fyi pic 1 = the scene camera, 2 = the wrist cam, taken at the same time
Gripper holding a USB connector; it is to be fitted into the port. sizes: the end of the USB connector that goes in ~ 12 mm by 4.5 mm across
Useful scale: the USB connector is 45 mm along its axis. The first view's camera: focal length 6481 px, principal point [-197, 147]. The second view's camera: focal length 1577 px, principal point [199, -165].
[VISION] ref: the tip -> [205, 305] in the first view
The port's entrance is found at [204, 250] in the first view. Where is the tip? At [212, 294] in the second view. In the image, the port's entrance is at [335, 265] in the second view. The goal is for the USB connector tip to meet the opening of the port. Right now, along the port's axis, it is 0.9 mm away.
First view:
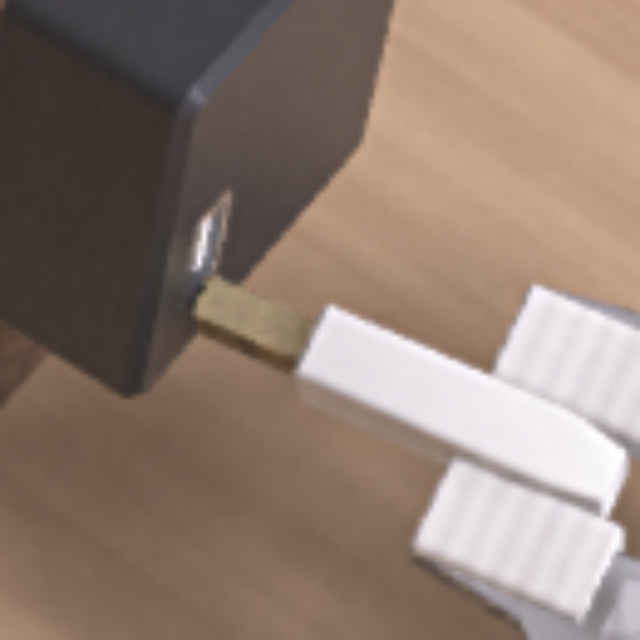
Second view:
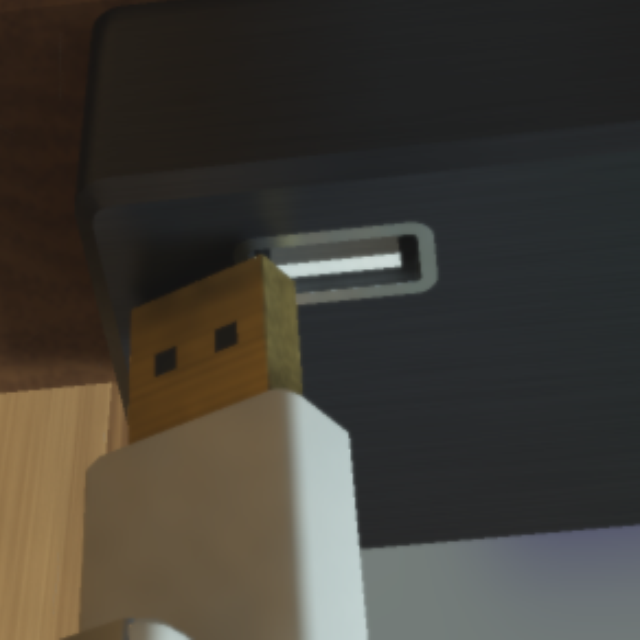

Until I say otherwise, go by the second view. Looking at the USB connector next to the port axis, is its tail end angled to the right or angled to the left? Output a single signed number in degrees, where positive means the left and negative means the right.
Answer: -0.3
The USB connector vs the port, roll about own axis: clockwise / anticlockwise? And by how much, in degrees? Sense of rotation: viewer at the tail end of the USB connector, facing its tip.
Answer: Anticlockwise, 27.4°
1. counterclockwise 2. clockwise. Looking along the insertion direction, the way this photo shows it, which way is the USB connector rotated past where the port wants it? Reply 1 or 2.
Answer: 1
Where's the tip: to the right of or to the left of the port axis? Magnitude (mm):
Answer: Left, 9.2 mm
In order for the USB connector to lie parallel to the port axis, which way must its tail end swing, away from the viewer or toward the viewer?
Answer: Toward
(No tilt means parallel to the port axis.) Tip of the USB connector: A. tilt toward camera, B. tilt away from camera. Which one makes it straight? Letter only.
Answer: B
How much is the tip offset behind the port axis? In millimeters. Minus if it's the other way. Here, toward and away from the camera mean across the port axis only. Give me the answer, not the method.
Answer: +1.5
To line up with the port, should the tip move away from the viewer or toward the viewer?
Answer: Toward
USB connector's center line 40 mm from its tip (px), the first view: [567, 465]
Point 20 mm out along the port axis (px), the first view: [371, 352]
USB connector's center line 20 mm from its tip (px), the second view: [218, 563]
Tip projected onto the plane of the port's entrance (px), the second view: [212, 285]
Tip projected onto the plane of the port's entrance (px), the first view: [197, 300]
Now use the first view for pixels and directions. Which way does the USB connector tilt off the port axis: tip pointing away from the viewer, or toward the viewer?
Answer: Toward
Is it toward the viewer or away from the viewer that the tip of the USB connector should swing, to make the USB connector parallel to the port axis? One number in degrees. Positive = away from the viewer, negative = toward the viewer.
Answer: +5.7
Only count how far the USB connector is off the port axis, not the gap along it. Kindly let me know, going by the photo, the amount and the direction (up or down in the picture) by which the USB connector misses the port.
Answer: Down, 4.7 mm
